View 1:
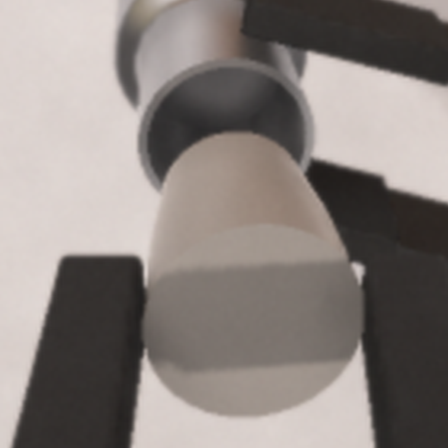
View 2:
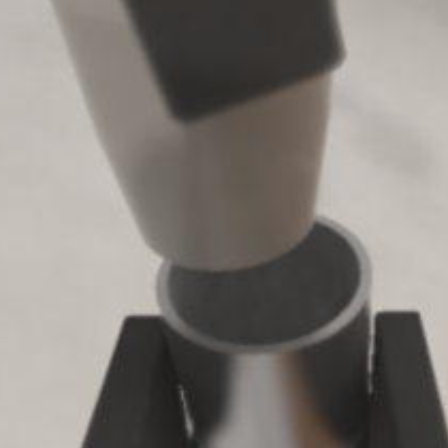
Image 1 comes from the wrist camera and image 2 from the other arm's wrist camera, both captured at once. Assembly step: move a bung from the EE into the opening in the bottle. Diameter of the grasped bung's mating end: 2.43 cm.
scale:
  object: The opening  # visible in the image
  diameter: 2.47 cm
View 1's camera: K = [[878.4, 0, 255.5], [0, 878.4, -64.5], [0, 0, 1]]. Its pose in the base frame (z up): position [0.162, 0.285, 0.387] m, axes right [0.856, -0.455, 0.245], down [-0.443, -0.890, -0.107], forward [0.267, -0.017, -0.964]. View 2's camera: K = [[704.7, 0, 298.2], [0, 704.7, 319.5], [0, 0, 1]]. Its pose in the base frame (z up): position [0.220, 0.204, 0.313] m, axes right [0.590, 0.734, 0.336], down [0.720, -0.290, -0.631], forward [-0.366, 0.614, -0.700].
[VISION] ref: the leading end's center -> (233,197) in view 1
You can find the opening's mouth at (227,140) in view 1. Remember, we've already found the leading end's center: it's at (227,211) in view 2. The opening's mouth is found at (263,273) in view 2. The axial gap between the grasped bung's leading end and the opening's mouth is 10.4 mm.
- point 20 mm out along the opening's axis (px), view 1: (241,215)
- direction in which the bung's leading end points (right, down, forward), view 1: [-0.12, -0.25, 0.96]
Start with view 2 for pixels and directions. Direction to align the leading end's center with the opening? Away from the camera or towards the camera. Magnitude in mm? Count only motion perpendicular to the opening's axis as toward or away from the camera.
0.2 mm away
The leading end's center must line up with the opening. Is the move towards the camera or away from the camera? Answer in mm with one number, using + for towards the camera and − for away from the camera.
-0.2
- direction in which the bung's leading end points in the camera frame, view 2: [0.04, 0.70, 0.71]
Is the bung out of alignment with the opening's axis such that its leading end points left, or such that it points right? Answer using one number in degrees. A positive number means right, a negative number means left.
-1.1
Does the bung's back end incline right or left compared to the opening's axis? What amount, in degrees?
1.1° right
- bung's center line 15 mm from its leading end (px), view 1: (244,260)
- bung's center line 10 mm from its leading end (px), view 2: (216,134)
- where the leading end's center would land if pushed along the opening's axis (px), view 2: (237,277)
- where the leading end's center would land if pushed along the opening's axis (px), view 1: (226,159)
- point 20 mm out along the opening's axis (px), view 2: (246,133)
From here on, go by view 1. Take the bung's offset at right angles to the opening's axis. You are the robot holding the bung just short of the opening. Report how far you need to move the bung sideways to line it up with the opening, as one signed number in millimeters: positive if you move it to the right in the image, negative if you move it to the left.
+0.7 mm
